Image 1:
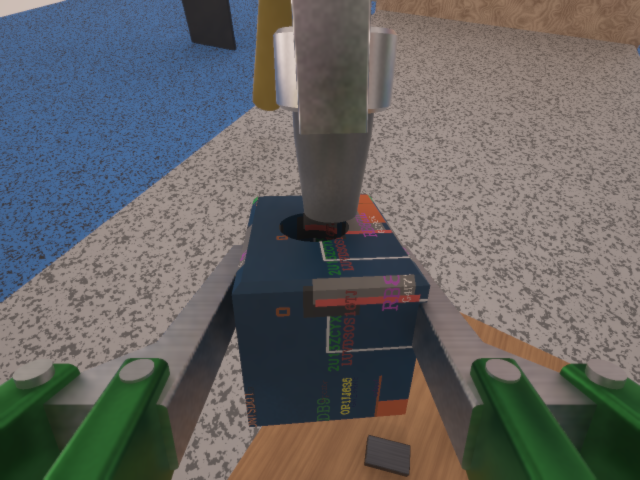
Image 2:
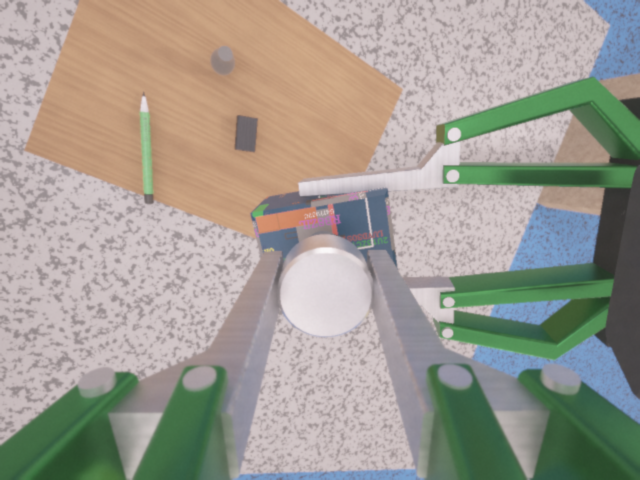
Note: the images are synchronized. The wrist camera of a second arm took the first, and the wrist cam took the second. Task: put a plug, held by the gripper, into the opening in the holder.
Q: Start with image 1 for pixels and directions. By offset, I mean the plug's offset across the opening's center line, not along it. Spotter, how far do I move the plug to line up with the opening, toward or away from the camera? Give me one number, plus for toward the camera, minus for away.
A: +1.0 mm
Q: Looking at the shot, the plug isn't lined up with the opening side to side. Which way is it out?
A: Right
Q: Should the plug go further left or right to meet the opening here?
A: left
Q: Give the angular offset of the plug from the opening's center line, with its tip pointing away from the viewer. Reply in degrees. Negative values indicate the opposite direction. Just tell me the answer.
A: 1
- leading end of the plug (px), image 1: (330, 211)
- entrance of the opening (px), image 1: (314, 225)
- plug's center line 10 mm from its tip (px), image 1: (331, 176)
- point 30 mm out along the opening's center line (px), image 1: (314, 110)
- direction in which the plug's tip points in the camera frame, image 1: [-0.01, 0.88, 0.47]
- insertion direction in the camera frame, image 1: [-0.01, 0.89, 0.45]
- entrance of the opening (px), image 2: (326, 255)
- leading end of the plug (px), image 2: (323, 248)
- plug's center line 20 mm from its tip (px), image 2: (324, 266)
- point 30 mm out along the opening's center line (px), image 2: (327, 286)
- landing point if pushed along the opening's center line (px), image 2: (323, 245)
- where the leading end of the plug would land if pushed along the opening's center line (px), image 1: (330, 224)
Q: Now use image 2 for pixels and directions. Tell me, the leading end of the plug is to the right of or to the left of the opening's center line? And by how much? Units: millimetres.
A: left, 1.3 mm
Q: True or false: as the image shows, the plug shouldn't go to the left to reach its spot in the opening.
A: True
